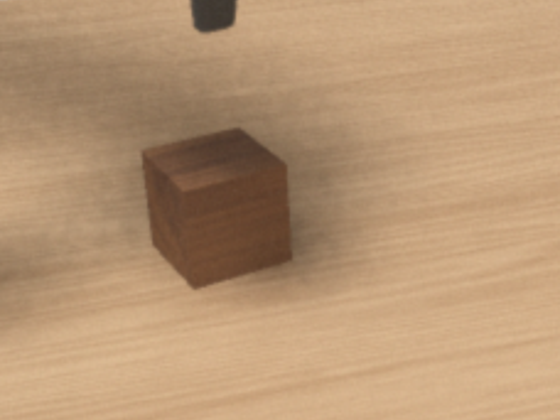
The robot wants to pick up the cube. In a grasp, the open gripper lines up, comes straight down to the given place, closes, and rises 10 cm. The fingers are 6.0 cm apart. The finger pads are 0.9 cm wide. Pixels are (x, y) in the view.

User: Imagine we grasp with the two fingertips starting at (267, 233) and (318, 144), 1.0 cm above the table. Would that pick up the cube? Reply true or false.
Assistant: false
